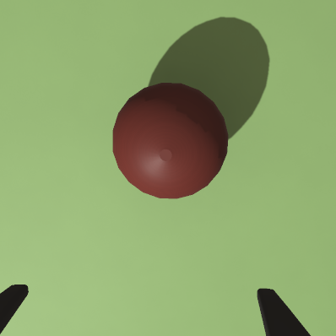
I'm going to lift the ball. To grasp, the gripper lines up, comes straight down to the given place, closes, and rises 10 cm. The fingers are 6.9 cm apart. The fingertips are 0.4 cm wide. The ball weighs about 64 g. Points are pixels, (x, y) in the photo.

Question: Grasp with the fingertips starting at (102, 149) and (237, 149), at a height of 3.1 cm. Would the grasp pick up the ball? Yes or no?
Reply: Yes
